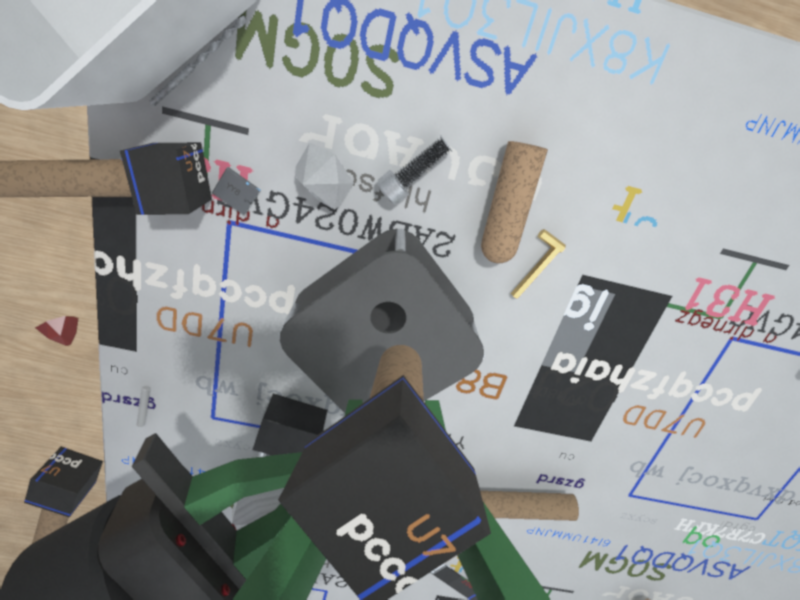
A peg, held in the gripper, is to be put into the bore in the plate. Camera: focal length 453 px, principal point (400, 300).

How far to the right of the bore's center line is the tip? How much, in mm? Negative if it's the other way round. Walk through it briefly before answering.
Tip at (400, 365), bore at (388, 317)
Gap along the axis ≈ 43.9 mm
Pushed straight in, it lands at (400, 315)
Its miss has a component of 12.0 px right
Scale that way ≈ 2.02 px/mm
Offset = 12.0 / 2.02 = 5.9 mm
Final answer: 5.9
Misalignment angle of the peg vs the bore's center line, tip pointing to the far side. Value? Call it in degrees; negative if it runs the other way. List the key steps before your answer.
Tip at (400, 365)
50 mm back along its center line: (395, 413)
If it were straight, that would be at (400, 456)
The difference has a component of 38.1 px to the near side
At about 2.55 px/mm, that's 38.1 / 2.55 = 14.9 mm
Its rear end leans asin(14.9 / 50) = 17° that way, so its tip points to the far side
Final answer: 17
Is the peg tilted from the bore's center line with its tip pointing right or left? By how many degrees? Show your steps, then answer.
Tip at (400, 365)
50 mm back along its center line: (395, 413)
If it were straight, that would be at (400, 456)
The difference has a component of 6.5 px left
At about 3.3 px/mm, that's 6.5 / 3.3 = 2.0 mm
Its rear end leans asin(2.0 / 50) = 2° that way, so its tip points right
Final answer: right, 2 degrees
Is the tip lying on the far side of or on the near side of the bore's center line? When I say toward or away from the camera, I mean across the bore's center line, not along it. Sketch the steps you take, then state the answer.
Tip at (400, 365), bore at (388, 317)
Gap along the axis ≈ 43.9 mm
Pushed straight in, it lands at (400, 315)
Its miss has a component of 2.6 px to the near side
Scale that way ≈ 1.79 px/mm
Offset = 2.6 / 1.79 = 1.5 mm
Final answer: near side
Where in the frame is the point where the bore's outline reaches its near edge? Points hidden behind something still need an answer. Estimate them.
(388, 301)
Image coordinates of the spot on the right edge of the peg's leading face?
(421, 366)
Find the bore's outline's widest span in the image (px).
36 px
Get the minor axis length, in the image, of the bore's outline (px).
32 px
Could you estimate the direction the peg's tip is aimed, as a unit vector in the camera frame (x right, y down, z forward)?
[0.03, -0.14, 0.99]
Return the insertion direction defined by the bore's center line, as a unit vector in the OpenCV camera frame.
[0.00, -0.43, 0.90]
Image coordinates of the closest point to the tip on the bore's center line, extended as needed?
(385, 368)
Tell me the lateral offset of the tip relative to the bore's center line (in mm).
6.1 mm
